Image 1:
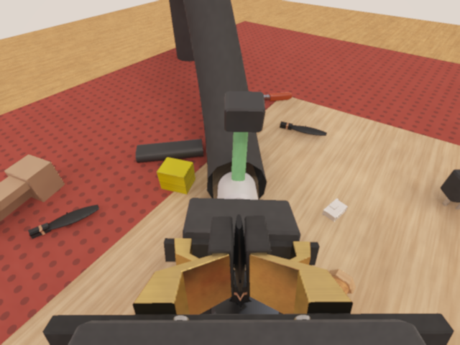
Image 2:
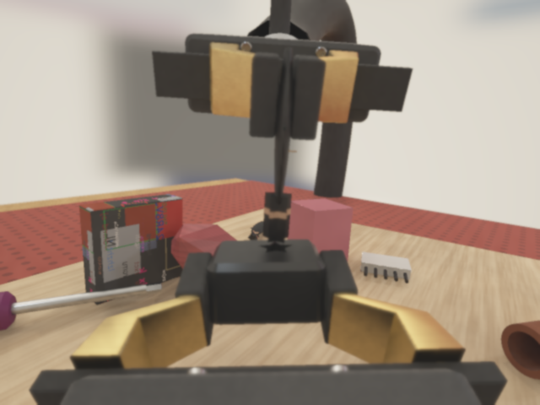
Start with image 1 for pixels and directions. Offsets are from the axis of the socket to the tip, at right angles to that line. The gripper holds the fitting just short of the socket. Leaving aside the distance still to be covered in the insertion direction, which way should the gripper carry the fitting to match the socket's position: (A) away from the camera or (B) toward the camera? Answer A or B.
A
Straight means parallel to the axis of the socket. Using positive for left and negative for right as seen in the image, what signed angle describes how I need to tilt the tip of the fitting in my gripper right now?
5°
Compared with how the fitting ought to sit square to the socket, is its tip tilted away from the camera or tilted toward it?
Toward it
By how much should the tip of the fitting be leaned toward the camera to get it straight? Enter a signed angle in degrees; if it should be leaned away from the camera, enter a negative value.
-4°
